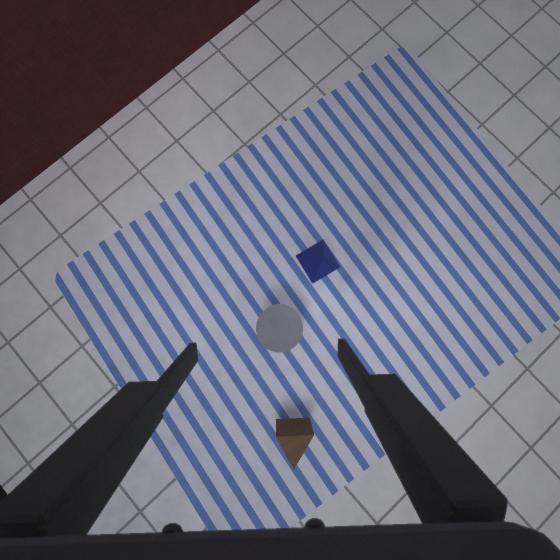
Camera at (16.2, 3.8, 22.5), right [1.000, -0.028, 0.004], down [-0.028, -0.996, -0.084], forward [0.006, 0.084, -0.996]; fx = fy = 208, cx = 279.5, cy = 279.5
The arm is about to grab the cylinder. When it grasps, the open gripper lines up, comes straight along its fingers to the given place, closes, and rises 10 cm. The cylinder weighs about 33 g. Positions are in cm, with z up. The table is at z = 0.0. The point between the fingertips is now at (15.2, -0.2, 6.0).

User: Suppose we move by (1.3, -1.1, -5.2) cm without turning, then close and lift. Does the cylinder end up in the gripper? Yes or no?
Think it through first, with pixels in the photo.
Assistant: Open fingertips: (230, 349) and (336, 346)
Their height above the table: 0.8 cm
Way in: clear.
The fingers overlap it by 1.5 cm from their tips.
They only catch its edge, so the first finger pushes it aside.
Answer: No
